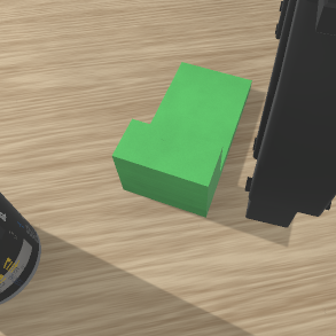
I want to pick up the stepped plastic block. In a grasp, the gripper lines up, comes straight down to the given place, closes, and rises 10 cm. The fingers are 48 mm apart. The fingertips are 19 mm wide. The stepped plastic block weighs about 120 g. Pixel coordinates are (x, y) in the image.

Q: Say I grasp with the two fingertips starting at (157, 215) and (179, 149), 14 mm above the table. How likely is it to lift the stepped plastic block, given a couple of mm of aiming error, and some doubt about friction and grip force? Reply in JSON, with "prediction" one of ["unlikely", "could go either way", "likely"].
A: {"prediction": "likely"}
